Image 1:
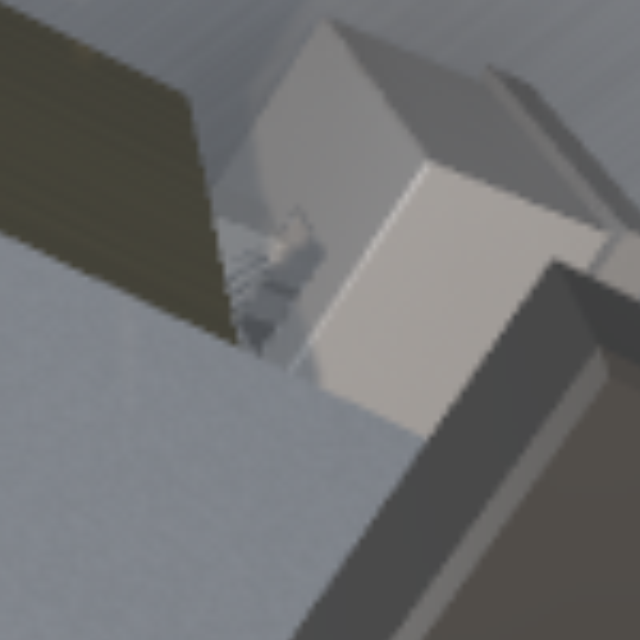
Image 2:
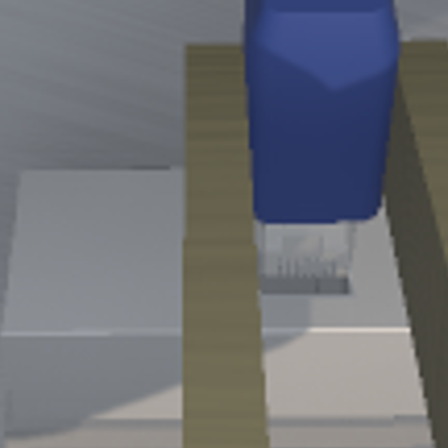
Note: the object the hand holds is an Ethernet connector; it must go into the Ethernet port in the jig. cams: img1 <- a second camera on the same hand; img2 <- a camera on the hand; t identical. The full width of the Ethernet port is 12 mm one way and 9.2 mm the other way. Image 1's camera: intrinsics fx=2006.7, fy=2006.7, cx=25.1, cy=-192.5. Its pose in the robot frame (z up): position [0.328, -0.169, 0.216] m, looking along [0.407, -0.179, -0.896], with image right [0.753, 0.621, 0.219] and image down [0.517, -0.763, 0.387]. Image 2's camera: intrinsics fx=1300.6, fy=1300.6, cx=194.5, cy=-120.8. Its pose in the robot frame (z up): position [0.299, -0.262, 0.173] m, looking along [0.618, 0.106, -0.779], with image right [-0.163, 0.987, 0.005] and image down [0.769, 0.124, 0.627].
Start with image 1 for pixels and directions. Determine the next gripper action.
It's lined up and straight, so push it straight in.
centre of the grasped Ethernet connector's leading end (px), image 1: (245, 272)
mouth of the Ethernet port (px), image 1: (277, 283)
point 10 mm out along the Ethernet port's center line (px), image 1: (190, 252)
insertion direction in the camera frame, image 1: [0.85, 0.38, 0.37]
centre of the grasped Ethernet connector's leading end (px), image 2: (304, 256)
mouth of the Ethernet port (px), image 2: (303, 272)
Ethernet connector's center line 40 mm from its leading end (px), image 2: (319, 45)
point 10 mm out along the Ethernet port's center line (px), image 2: (306, 227)
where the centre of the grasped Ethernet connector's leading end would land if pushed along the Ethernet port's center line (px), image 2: (303, 272)
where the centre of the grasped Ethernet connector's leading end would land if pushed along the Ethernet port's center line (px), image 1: (277, 283)
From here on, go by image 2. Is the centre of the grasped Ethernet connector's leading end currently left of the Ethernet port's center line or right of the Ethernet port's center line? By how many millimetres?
0.0 mm
